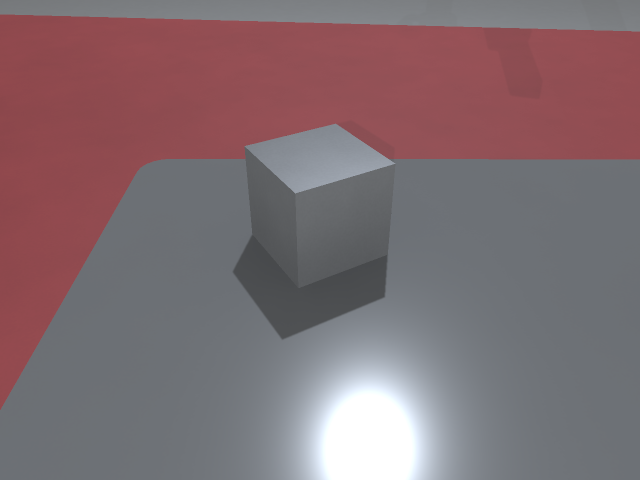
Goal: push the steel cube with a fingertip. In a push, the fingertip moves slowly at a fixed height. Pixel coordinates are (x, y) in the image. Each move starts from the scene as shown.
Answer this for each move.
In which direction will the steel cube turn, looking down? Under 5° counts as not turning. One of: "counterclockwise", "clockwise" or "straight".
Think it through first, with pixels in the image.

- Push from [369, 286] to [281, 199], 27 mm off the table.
Center of mass: [318, 201]
Looking along the push, its line passes 17 mm left of the center of mass.
Pushing on the left turns it clockwise.
Answer: clockwise

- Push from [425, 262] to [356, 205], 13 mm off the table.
Center of mass: [318, 201]
Looking along the push, its line passes 15 mm right of the center of mass.
Pushing on the right turns it counterclockwise.
Answer: counterclockwise
